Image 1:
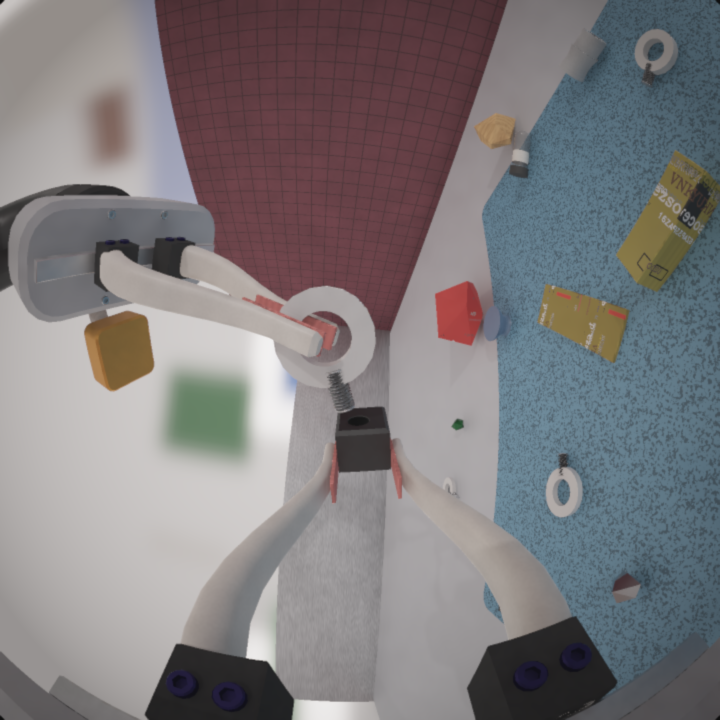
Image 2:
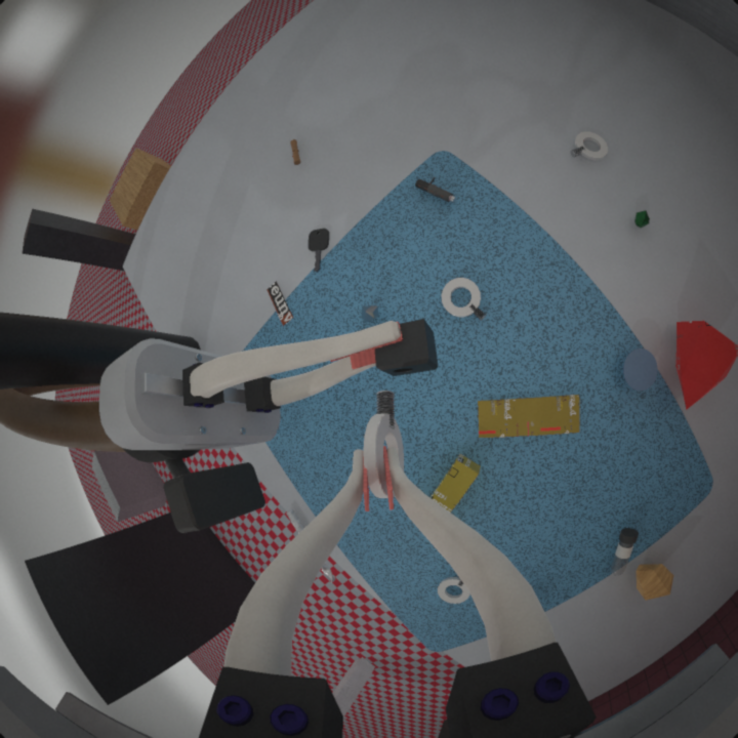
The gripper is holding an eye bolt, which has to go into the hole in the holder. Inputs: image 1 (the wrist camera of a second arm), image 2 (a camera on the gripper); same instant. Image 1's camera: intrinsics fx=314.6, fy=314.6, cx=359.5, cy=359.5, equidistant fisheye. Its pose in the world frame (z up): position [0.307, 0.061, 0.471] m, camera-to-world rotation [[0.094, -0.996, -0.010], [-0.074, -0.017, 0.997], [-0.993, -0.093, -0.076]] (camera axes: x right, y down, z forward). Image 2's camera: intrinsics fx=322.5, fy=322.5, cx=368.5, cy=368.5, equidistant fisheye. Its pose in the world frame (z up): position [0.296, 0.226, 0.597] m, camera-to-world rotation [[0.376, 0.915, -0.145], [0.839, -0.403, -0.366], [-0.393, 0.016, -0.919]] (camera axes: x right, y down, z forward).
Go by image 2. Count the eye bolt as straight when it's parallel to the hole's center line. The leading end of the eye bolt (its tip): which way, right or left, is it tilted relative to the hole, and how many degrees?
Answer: Right, 4°
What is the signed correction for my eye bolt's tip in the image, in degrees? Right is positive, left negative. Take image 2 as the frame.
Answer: -4°
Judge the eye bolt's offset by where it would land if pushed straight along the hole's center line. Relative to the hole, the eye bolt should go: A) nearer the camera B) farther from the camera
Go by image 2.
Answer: B
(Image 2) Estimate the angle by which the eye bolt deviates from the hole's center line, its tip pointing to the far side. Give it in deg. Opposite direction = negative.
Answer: 11
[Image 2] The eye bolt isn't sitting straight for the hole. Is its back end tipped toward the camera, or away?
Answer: Toward
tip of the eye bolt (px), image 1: (345, 407)
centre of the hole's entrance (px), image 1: (358, 420)
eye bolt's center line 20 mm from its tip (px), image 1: (330, 357)
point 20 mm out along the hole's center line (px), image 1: (355, 373)
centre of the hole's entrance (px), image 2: (403, 370)
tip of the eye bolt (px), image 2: (385, 393)
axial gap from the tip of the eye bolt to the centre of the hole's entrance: 9.5 mm
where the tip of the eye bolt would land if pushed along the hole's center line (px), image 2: (383, 371)
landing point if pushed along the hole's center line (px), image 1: (347, 430)
